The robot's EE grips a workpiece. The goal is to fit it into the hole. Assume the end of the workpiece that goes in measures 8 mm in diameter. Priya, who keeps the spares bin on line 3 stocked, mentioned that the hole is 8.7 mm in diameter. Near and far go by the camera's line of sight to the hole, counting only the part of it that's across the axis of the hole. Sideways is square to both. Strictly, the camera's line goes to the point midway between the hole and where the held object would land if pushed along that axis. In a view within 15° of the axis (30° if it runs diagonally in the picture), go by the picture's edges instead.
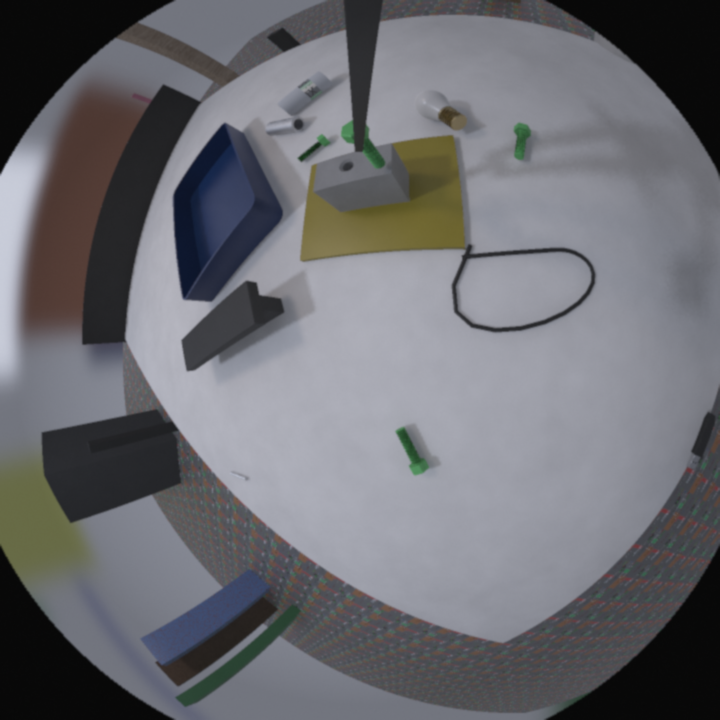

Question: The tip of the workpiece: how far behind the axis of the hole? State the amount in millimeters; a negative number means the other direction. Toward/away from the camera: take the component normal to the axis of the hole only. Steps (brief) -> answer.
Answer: Tip at x=379, y=164, hole at x=346, y=165
Gap along the axis ≈ 6.1 mm
Pushed straight in, it lands at x=383, y=169
Its miss has a component of 24.2 px toward the viewer
Scale that way ≈ 1.03 px/mm
Offset = 24.2 / 1.03 = 23.5 mm
Answer: -23.5
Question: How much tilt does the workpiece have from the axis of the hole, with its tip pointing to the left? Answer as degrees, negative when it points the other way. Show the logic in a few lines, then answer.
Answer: Tip at x=379, y=164
30 mm back along its center line: x=357, y=134
If it were straight, that would be at x=357, y=134
The difference has a component of 0.0 px to the right
At about 1.87 px/mm, that's 0.0 / 1.87 = 0.0 mm
Its tail end leans asin(0.0 / 30) = 0° that way
Answer: 0
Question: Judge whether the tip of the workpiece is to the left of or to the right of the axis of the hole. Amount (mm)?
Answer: Right, 17.1 mm
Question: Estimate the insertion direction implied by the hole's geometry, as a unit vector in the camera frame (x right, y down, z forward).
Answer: [0.44, -0.08, 0.89]
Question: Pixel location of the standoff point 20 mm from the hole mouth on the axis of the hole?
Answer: x=331, y=149
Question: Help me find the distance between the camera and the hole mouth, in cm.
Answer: 18.9 cm
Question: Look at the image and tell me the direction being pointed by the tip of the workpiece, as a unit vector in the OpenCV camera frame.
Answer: [0.44, -0.08, 0.89]
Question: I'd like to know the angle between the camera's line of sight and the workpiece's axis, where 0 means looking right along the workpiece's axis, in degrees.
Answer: 44 deg
